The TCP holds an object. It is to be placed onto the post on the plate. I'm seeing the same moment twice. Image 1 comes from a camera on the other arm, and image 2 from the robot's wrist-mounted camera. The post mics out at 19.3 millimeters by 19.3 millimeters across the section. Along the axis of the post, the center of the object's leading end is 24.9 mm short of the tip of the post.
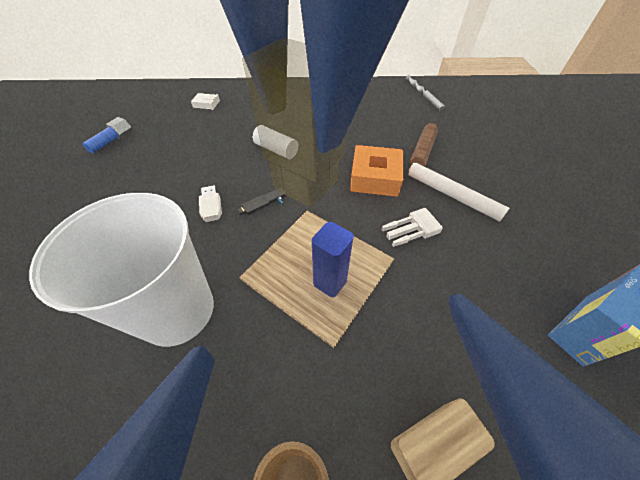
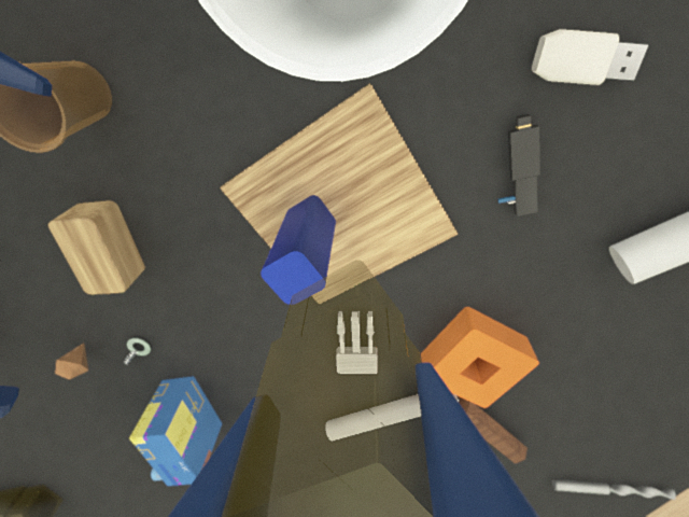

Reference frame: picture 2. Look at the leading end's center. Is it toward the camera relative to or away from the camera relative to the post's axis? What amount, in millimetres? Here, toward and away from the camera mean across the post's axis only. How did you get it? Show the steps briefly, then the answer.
Picture 2: leading end at [347, 307], post at [293, 279]
Picture 1: leading end at [306, 184], post at [332, 238]
Let g be the gap along the axis, d the offset away from picture 2's camera, and s the offset to the right in picture 2
s ≈ 19.6 mm
In picture 2 it looks 3.7 mm out along the axis: 0.59 g + 0.81 d - 0.09 s = 3.7
In picture 1 it looks -15.6 mm across the axis (right is positive): 0.97 d - 0.23 s = -15.6
Solving: g = 25.0 mm, d = -11.4 mm
Final answer: 11.4 mm toward

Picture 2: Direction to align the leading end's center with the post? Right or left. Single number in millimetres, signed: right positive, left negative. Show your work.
Leading end at [347, 307], post at [293, 279]
Gap along the axis ≈ 24.9 mm
Pushed straight on, it lands at [351, 264]
Its miss has a component of 53.8 px right
Scale that way ≈ 2.74 px/mm
Offset = 53.8 / 2.74 = 19.6 mm
Final answer: -19.6

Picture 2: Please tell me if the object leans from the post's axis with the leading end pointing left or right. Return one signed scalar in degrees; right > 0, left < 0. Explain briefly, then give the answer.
Leading end at [347, 307]
50 mm back along its center line: [339, 458]
If it were straight, that would be at [334, 462]
The difference has a component of 3.6 px right
At about 4.97 px/mm, that's 3.6 / 4.97 = 0.7 mm
Its tail end leans asin(0.7 / 50) = 1° that way, so its leading end points left
Final answer: -1

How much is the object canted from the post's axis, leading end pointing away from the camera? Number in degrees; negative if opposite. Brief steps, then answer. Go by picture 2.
If it were straight, the object would be seen about 38° from end-on
It's seen about 37° from end-on
Its tail end leans 38 - 37 = 1° toward the camera, so its leading end points away from the camera
Final answer: 1

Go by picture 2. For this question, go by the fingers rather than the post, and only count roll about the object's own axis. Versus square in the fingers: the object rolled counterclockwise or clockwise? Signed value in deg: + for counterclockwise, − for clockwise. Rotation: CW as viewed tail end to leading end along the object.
15
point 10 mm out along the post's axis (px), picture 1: [333, 226]
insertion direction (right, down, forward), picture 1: [0.00, 0.61, 0.79]
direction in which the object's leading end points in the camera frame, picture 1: [0.03, 0.62, 0.79]
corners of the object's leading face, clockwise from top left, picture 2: [289, 296], [360, 257], [404, 317], [336, 350]
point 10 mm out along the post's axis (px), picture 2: [288, 295]
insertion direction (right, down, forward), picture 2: [0.06, -0.52, 0.85]
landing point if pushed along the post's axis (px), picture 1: [308, 214]

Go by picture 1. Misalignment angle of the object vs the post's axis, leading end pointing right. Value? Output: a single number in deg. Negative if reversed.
2

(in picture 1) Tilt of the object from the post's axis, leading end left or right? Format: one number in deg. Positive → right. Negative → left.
2
